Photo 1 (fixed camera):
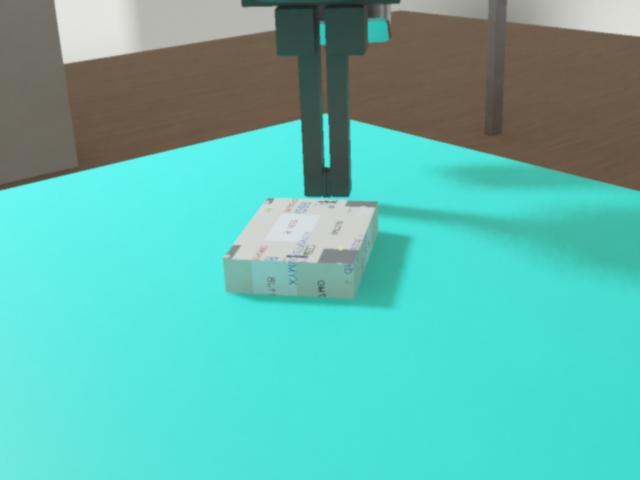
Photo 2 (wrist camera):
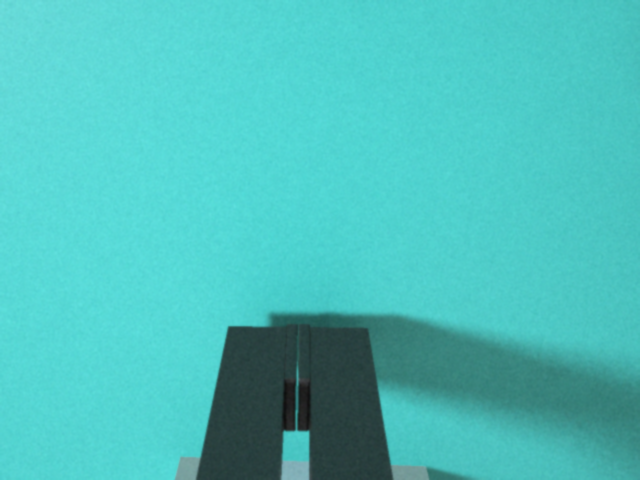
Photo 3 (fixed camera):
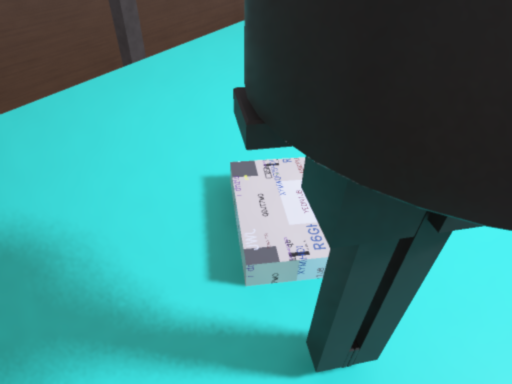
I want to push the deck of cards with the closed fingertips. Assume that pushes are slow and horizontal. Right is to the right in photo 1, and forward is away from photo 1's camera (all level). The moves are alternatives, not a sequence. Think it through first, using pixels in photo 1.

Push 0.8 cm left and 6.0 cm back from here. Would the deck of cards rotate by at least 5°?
Center of mass: (306, 243)
Path: (328, 194) to (314, 230)
The line of the push goes through the center of mass.
That leaves almost no lever to turn it.
Answer: No

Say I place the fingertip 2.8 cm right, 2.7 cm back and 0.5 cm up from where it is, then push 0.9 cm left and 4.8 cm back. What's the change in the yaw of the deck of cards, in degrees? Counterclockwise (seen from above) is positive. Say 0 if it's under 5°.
Center of mass: (306, 243)
Path: (377, 200) to (365, 230)
Looking along the push, its line passes 2.8 cm left of the center of mass.
Pushing on the left turns it clockwise.
Answer: -14
